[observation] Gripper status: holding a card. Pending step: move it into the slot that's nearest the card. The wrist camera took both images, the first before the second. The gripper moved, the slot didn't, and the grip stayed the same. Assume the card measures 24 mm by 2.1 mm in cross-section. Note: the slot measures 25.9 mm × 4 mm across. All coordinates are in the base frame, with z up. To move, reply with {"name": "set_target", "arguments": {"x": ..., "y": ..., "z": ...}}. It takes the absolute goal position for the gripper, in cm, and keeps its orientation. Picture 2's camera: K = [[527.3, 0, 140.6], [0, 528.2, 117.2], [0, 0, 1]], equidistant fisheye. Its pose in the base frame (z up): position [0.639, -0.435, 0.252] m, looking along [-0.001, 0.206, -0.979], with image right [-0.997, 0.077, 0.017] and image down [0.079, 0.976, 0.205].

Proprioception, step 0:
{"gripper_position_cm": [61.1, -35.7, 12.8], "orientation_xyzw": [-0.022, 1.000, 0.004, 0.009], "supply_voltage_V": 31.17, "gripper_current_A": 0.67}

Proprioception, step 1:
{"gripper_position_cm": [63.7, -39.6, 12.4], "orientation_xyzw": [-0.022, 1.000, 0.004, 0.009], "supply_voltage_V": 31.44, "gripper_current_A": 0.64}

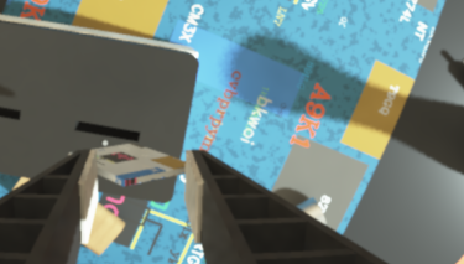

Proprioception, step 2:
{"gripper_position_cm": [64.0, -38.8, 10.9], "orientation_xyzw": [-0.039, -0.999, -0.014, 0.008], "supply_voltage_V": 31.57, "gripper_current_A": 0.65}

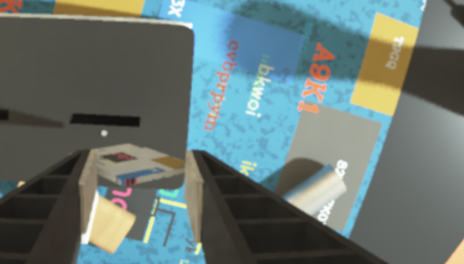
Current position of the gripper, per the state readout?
[64.0, -38.8, 10.9]

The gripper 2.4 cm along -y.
{"name": "set_target", "arguments": {"x": 64.0, "y": -41.2, "z": 10.9}}

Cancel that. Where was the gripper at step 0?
[61.1, -35.7, 12.8]
